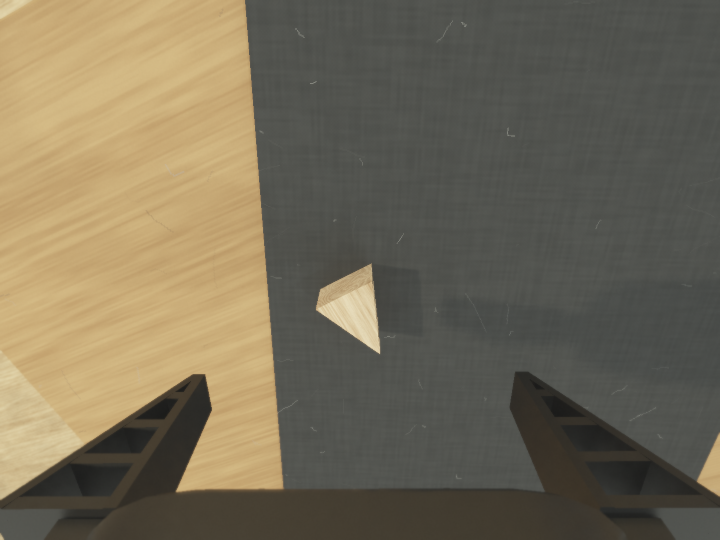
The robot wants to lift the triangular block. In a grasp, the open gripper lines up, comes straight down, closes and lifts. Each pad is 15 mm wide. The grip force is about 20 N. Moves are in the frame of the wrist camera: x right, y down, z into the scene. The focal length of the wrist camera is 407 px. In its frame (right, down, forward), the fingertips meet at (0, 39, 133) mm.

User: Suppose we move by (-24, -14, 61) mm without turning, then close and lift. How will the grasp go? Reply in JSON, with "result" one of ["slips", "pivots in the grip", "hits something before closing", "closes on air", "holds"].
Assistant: {"result": "closes on air"}

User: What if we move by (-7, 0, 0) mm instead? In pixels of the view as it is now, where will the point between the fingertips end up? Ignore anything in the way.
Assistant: (337, 391)

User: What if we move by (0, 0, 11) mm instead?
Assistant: (359, 382)

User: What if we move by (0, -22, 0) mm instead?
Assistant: (359, 323)

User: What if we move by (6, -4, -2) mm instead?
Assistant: (379, 381)
